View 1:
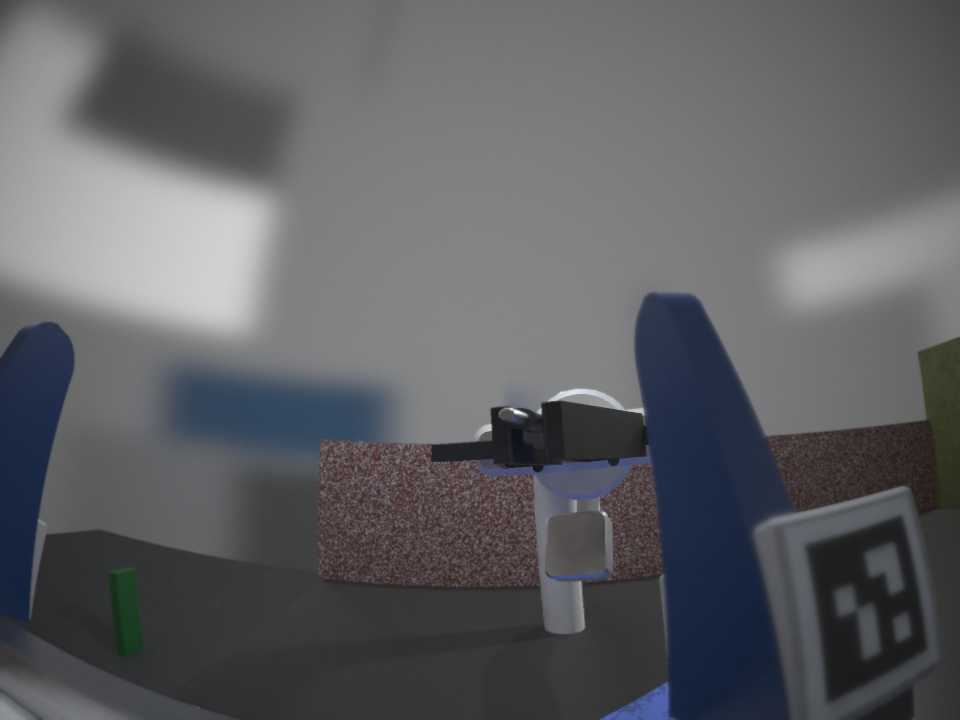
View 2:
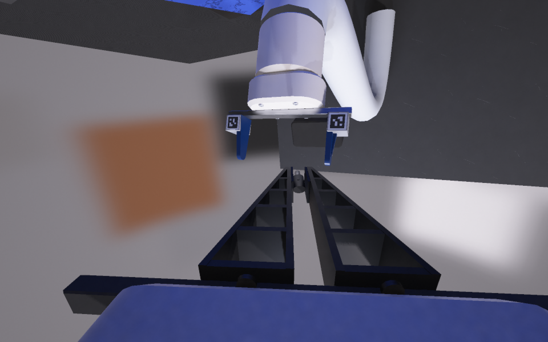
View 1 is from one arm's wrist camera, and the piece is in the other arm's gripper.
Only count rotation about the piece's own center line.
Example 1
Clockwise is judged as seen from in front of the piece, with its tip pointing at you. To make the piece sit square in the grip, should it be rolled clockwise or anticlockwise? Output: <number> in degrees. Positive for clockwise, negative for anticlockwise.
-6

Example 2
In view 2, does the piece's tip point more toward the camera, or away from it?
Away
